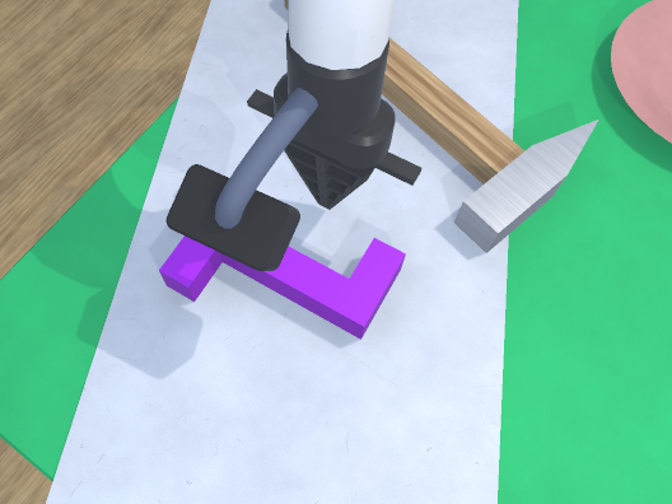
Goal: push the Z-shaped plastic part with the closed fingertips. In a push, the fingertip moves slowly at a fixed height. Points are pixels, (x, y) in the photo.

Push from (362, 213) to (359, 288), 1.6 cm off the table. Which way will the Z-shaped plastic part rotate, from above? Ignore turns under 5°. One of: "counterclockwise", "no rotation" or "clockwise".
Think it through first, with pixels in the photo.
In the photo, it goes mostly down.
The center of mass is at (283, 270).
The push's line passes right of the center of mass.
Pushing down, right of the center of mass, turns it clockwise.
Answer: clockwise
